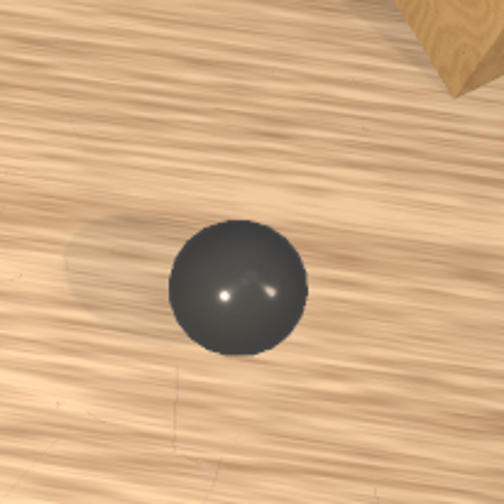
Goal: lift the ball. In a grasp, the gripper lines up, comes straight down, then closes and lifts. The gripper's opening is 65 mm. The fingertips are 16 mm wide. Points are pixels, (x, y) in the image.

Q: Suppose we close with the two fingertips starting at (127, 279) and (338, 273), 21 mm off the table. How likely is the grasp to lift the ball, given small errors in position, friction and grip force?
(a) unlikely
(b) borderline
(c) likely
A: c
